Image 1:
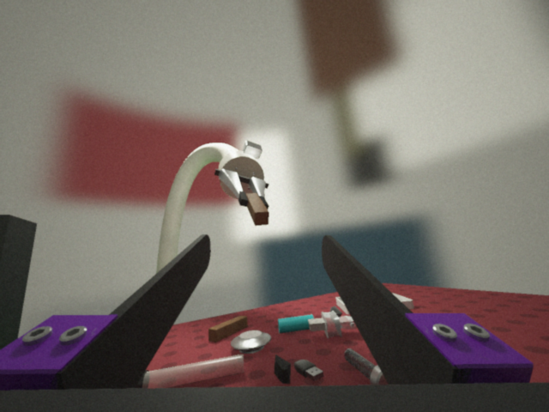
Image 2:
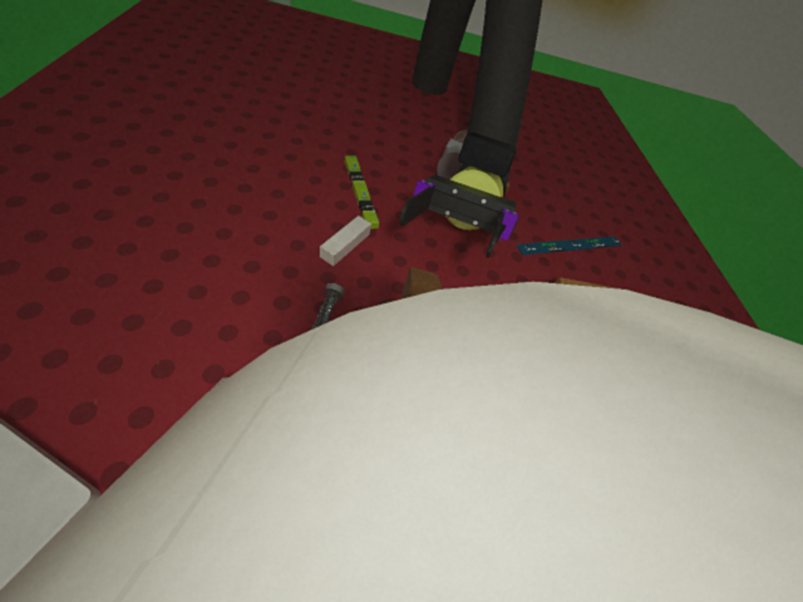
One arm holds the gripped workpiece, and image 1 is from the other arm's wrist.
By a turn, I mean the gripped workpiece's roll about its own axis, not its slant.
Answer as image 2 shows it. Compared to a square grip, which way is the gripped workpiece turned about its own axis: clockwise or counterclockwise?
clockwise
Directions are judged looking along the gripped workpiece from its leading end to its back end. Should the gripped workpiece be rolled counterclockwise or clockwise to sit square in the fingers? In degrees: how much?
17° clockwise
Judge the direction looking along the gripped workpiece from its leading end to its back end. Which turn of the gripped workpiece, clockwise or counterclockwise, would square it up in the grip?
clockwise
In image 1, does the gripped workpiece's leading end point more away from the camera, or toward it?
toward
